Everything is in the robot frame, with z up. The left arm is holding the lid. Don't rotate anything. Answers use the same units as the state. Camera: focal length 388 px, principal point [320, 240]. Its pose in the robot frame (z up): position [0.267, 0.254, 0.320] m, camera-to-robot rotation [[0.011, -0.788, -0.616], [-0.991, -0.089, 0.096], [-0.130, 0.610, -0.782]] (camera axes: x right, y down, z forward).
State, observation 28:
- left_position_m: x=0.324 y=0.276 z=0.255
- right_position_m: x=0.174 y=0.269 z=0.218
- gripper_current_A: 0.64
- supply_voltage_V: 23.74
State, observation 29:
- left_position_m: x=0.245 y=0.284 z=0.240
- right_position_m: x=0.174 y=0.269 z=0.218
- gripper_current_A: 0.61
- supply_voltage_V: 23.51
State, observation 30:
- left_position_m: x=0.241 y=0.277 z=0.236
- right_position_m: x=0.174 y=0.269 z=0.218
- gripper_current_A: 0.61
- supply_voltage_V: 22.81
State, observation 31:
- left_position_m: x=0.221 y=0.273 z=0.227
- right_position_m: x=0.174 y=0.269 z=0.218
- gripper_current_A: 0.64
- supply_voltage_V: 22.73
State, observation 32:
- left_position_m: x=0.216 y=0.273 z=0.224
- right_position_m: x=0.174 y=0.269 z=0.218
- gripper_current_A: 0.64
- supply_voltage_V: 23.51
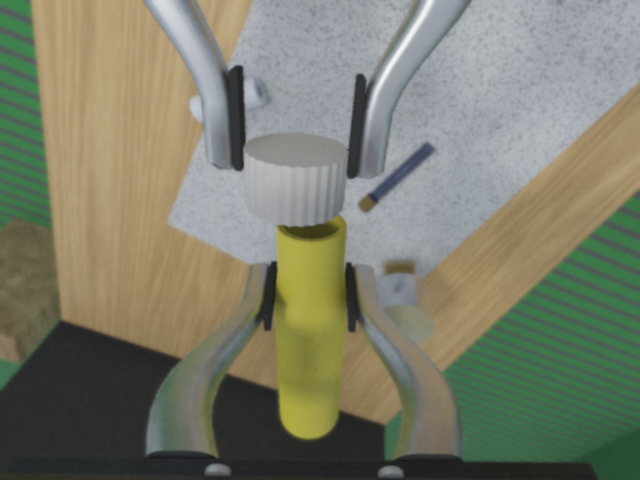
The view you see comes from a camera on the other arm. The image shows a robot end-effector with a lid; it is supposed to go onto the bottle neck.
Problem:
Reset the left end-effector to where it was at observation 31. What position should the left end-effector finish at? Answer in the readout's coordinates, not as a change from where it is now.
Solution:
x=0.221 y=0.273 z=0.227
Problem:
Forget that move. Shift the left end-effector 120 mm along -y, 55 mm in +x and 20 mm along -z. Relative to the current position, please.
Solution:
x=0.055 y=-0.120 z=-0.020
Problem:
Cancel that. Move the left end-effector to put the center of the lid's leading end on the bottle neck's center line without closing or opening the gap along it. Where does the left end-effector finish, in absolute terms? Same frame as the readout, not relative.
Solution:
x=0.216 y=0.268 z=0.223
